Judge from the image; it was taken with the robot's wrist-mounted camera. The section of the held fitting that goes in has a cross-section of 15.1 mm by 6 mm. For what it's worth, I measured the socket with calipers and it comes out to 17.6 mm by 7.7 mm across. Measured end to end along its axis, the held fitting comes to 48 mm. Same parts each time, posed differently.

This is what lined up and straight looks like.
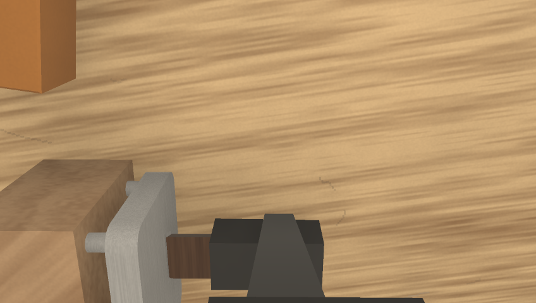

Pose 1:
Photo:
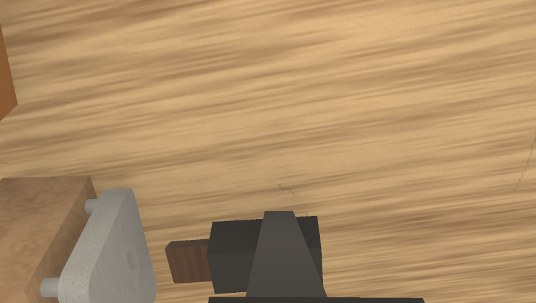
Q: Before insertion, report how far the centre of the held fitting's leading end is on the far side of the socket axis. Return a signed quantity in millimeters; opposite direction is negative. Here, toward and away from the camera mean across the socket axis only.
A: -4

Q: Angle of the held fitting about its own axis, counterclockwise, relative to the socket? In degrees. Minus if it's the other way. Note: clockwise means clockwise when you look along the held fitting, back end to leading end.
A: -2.9

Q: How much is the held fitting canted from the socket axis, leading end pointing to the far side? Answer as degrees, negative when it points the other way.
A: 2.4

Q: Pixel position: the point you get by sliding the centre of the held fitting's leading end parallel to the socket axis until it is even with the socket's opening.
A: (130, 260)

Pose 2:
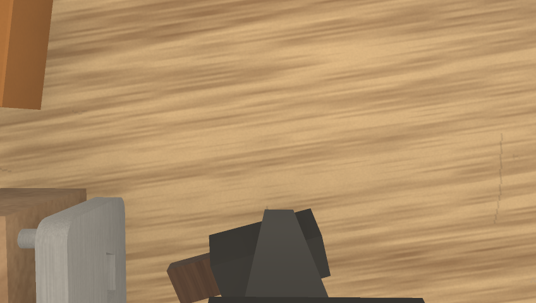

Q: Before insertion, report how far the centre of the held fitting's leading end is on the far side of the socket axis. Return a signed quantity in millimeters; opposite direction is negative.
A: 1

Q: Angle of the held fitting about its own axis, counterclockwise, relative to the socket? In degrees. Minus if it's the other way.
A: 23.2

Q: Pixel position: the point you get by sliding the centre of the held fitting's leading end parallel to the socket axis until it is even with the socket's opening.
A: (111, 281)

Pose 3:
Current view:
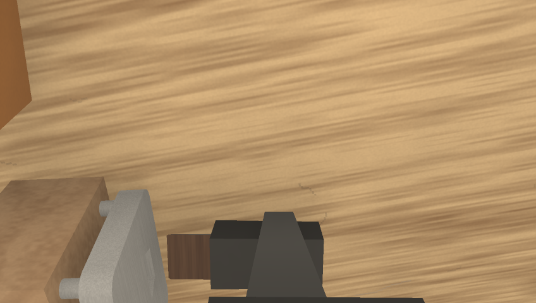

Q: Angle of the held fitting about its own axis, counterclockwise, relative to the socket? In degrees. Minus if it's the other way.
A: -17.1

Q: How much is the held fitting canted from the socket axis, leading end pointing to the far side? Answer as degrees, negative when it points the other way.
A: 0.2

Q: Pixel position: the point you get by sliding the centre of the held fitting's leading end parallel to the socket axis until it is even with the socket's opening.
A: (149, 254)

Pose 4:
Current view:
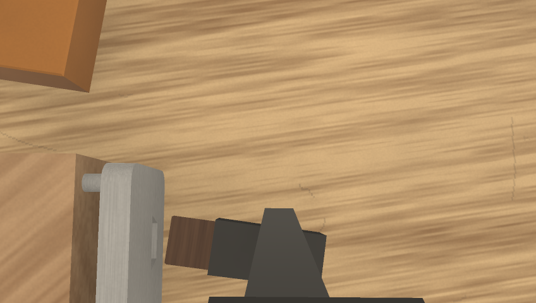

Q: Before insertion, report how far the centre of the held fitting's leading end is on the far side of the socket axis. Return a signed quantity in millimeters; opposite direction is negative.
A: -4

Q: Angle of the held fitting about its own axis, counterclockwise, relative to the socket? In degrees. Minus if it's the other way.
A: -0.2

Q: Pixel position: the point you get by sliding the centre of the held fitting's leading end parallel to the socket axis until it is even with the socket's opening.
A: (151, 238)

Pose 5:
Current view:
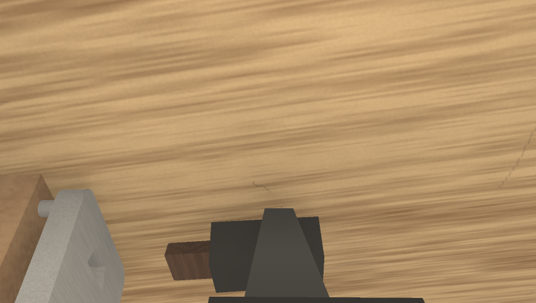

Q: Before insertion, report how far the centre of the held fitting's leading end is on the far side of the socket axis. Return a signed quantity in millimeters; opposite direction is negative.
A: 3

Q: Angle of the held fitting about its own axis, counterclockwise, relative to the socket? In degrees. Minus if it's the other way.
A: 0.2

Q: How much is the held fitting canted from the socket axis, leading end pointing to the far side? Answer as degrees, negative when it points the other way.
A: 2.5

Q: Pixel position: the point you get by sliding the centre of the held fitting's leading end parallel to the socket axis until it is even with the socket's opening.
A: (101, 262)

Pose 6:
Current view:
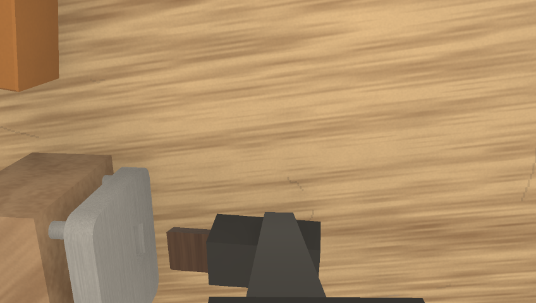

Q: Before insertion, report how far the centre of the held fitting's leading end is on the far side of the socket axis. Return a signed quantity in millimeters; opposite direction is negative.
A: -5

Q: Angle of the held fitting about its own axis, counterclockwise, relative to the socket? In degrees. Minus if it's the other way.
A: 5.8

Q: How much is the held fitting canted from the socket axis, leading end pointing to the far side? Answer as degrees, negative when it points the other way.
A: 0.5

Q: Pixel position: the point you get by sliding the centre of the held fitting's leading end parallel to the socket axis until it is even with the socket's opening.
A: (134, 243)

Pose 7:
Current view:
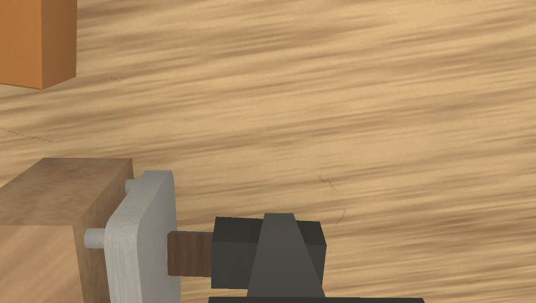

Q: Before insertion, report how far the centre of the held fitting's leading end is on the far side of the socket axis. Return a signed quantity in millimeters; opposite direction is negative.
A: -2

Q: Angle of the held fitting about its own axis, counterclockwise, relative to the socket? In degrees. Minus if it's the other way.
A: 1.0

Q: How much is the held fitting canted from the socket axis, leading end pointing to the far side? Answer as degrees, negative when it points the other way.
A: -3.5

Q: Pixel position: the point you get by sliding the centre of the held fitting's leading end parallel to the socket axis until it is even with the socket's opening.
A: (167, 249)
